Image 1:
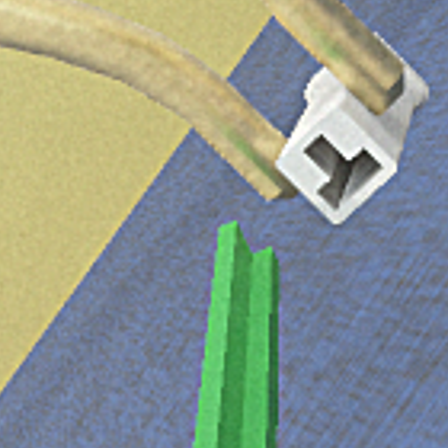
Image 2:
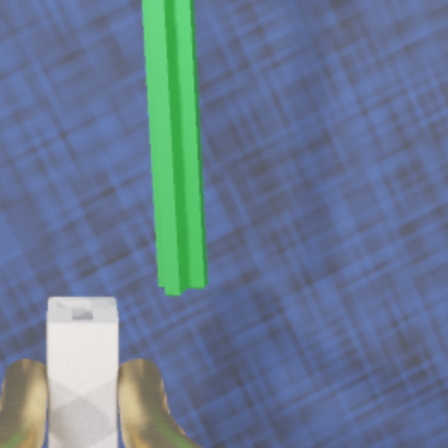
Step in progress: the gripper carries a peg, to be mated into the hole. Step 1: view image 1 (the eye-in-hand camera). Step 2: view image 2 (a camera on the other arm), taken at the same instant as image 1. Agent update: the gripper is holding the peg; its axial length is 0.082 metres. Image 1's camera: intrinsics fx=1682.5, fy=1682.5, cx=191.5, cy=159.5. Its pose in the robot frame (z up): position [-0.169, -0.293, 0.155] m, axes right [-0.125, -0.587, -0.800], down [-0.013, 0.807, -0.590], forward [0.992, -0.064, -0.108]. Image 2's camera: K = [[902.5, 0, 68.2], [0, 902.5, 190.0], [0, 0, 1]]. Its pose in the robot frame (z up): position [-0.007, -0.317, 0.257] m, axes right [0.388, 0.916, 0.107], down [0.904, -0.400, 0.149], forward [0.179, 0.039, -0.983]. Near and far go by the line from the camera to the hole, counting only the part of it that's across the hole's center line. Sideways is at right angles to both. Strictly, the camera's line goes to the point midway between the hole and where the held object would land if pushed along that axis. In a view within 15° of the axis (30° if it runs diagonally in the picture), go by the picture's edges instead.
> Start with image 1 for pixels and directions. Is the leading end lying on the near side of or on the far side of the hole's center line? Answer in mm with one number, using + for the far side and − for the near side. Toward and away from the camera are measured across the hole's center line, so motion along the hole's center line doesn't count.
+14

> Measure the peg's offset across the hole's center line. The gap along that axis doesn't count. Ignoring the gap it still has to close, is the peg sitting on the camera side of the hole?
No

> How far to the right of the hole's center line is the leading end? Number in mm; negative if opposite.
-6

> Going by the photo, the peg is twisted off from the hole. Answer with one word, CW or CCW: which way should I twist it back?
CCW

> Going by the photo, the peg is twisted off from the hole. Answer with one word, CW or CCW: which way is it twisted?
CW

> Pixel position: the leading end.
(240, 248)

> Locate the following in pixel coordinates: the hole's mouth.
(336, 166)

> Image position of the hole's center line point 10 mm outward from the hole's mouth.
(327, 187)

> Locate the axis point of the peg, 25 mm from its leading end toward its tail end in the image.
(234, 325)

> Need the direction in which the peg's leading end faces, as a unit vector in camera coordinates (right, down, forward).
[0.05, -0.29, 0.96]

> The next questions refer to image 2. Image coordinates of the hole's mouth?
(82, 309)

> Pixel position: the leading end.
(179, 290)

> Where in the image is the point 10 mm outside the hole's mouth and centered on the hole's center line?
(82, 251)

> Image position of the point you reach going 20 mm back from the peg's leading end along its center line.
(172, 165)

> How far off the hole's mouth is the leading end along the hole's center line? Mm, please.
4 mm

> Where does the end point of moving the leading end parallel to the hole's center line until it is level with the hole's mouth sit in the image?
(178, 312)

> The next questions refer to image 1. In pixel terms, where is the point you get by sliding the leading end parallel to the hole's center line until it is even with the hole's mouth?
(244, 240)
